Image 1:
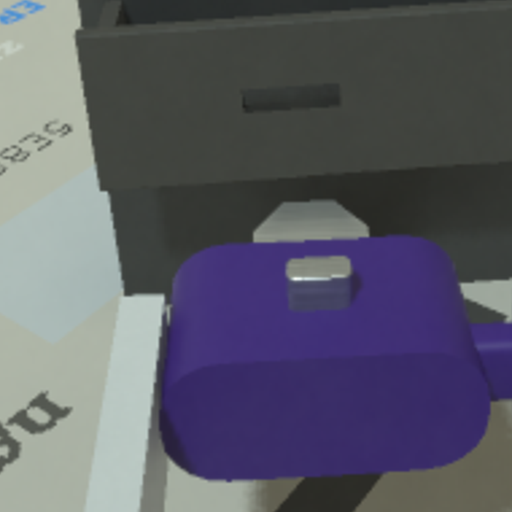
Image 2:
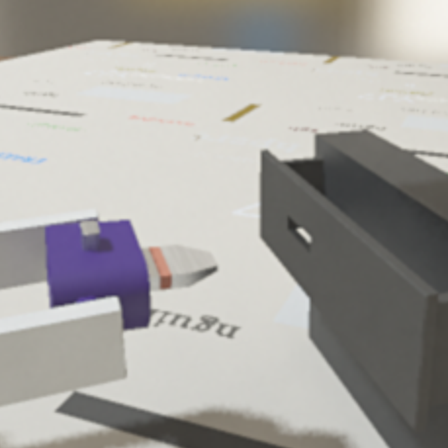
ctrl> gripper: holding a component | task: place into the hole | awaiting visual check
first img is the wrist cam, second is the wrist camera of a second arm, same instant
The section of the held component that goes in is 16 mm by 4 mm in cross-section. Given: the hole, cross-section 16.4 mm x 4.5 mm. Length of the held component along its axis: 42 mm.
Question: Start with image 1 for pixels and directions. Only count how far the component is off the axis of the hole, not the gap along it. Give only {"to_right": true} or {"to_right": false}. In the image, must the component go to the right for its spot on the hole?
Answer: {"to_right": false}
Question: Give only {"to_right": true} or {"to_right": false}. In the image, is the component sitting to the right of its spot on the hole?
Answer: {"to_right": true}
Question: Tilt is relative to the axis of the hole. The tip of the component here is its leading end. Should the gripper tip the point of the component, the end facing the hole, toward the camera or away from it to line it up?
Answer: Toward the camera
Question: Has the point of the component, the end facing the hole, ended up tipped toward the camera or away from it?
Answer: Away from it
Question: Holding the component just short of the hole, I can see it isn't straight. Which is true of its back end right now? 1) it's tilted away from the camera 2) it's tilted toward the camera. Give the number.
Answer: 2
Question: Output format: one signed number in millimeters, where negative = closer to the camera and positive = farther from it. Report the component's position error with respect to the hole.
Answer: 4
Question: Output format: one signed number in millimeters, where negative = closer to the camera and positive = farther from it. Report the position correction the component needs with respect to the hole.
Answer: -4
